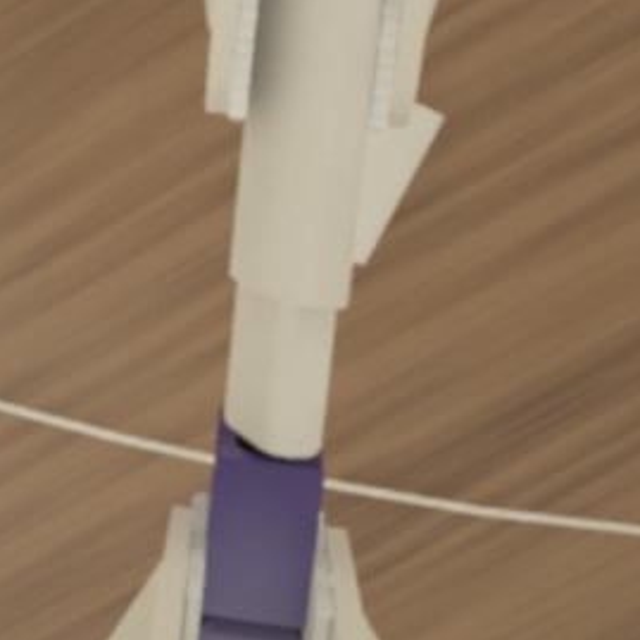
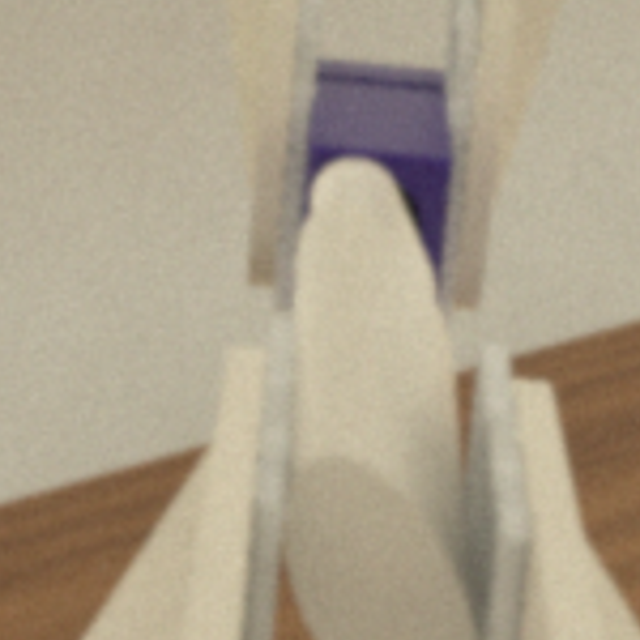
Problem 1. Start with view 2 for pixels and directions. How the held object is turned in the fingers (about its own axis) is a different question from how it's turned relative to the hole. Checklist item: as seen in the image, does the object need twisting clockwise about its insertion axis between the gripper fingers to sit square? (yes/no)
Yes
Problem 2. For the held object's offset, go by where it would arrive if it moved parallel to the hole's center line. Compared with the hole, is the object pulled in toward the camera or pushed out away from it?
Pulled in
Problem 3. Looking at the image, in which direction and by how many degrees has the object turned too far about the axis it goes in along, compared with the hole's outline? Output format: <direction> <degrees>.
counterclockwise 27
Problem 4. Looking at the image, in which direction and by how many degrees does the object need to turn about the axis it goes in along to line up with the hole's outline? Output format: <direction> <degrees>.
clockwise 27
